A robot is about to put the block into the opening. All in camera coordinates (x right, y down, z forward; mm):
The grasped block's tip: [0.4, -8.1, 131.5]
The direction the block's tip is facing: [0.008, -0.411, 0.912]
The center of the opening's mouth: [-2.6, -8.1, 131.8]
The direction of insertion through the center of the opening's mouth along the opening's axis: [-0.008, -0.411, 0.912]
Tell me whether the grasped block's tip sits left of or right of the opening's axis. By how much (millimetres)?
3.0 mm right
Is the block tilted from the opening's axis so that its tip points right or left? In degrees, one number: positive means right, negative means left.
1
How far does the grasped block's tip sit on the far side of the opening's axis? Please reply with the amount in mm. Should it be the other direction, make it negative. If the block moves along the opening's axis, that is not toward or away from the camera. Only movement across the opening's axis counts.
-0.1
